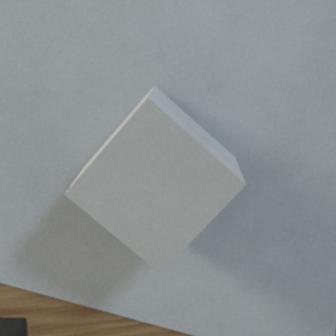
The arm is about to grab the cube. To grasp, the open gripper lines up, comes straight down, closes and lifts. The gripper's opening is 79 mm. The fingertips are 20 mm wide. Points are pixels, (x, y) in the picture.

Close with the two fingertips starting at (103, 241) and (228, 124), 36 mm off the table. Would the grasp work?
Yes
